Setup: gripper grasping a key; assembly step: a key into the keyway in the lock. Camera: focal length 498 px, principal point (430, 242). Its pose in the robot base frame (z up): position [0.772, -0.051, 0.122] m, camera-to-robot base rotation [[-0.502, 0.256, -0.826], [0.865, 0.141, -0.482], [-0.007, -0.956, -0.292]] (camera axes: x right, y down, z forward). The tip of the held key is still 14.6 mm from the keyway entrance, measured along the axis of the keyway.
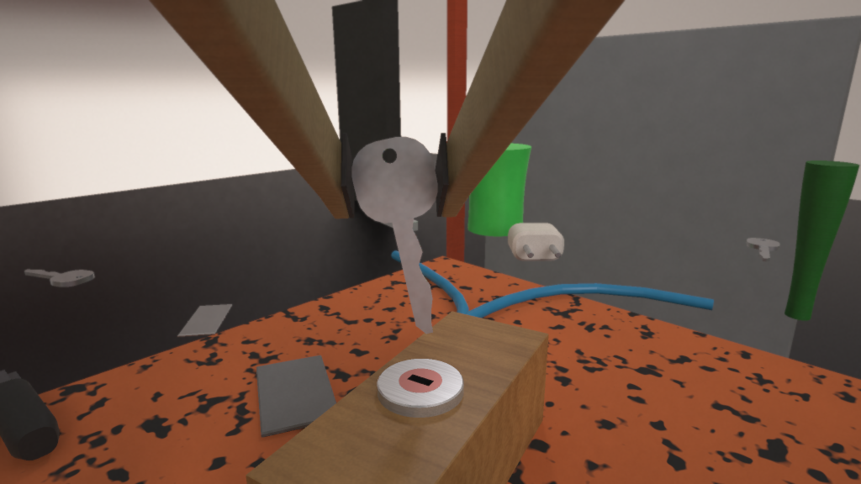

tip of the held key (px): (429, 331)
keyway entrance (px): (420, 380)
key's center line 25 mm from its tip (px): (410, 248)
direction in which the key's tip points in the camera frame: [0.21, 0.96, 0.17]
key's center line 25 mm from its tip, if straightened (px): (428, 248)
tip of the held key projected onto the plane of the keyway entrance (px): (429, 376)
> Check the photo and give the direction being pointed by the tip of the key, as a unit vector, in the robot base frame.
[0.00, 0.23, -0.97]
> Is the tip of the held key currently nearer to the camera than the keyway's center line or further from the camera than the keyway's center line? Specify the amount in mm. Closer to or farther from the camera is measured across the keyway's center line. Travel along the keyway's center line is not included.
1.9 mm further
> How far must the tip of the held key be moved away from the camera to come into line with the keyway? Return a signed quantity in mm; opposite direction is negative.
-1.9
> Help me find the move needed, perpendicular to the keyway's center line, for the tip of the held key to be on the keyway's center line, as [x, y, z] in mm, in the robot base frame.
[3.1, -1.4, 0.0]
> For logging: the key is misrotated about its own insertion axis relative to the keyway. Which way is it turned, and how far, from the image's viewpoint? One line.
counterclockwise 34 degrees
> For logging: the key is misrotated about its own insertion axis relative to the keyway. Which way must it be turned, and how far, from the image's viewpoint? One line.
clockwise 34 degrees
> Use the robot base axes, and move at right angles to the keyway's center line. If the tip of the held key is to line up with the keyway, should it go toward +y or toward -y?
-y
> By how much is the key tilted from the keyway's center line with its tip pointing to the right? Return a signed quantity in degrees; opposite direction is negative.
12
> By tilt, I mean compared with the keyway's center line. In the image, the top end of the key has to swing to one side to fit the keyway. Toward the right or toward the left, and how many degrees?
Toward the right, 12°
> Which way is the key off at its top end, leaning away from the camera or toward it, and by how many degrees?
Away from the camera, 7°
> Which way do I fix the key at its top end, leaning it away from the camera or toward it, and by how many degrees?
Toward the camera, 7°
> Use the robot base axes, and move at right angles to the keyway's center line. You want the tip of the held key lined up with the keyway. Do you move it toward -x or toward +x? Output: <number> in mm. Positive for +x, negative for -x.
3.1
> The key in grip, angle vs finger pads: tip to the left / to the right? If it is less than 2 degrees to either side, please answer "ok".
right
